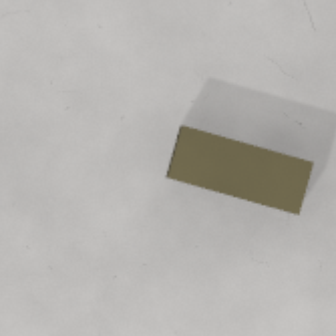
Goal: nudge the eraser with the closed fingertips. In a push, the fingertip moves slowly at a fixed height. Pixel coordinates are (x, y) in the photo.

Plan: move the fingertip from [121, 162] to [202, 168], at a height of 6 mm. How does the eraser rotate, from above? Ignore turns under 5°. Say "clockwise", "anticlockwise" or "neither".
neither

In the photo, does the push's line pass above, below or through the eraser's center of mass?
Through it

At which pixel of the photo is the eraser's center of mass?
[239, 169]

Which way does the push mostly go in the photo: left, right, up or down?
right
